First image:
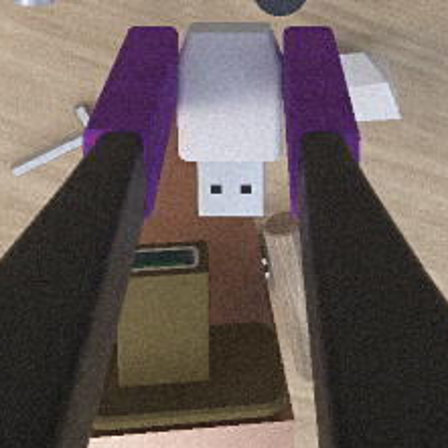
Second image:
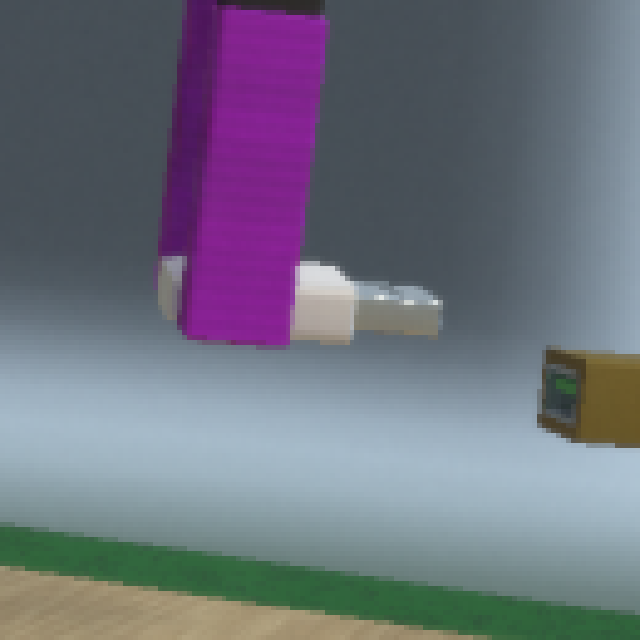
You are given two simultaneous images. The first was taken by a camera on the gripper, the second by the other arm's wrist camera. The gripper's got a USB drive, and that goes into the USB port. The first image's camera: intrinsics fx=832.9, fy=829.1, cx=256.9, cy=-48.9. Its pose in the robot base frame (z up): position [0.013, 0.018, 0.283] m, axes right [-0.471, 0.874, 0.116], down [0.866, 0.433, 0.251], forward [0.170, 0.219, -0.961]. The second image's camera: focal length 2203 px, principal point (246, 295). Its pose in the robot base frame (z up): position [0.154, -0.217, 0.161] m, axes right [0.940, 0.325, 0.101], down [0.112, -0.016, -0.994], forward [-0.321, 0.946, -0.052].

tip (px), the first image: (231, 210)
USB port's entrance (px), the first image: (162, 258)
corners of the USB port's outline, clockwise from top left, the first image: (129, 253), (193, 248), (195, 264), (129, 269)
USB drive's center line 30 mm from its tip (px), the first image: (230, 58)
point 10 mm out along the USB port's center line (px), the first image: (161, 213)
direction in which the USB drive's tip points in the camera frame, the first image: [0.00, 0.97, 0.25]
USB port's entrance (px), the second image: (560, 393)
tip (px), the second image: (430, 311)
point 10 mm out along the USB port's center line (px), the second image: (485, 387)
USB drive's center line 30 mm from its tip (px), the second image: (208, 291)
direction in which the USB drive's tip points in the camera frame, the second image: [0.98, 0.09, 0.17]
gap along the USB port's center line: 15.0 mm
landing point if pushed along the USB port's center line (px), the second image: (539, 321)
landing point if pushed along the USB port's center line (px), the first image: (231, 281)

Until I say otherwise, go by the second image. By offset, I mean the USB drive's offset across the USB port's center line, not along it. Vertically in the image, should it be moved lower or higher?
Lower

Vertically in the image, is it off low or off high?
High

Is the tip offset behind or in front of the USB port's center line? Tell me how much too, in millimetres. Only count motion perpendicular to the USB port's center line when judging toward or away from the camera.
behind, 12.4 mm

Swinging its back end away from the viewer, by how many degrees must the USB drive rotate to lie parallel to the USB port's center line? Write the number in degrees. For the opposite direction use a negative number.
0

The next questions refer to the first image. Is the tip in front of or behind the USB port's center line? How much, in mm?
in front, 7.8 mm

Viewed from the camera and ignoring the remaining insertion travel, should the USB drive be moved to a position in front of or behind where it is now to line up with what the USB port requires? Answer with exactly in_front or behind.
behind

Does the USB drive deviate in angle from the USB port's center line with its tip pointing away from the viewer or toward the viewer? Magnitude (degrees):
0 degrees
